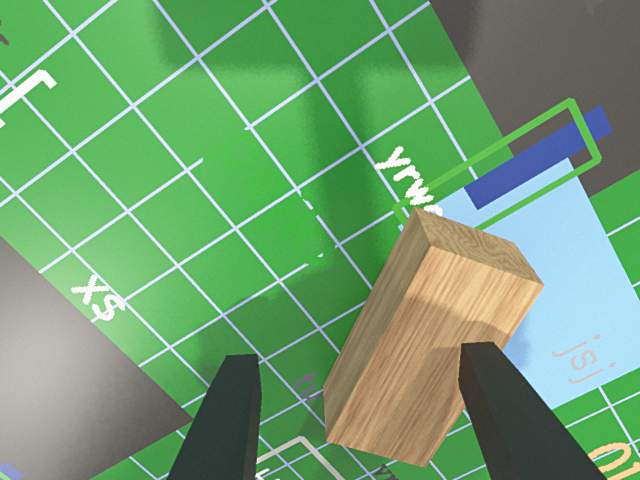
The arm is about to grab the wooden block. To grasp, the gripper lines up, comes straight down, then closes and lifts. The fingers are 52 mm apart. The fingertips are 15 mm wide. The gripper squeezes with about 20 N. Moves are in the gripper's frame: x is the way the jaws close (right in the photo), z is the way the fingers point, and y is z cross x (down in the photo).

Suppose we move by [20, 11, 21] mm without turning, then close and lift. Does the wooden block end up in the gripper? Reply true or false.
true

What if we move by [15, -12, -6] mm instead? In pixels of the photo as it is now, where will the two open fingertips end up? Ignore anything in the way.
[314, 347] and [529, 336]

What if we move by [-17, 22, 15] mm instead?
[212, 401] and [385, 391]

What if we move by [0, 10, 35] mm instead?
[269, 325] and [431, 316]

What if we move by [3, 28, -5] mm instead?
[277, 463] and [466, 453]
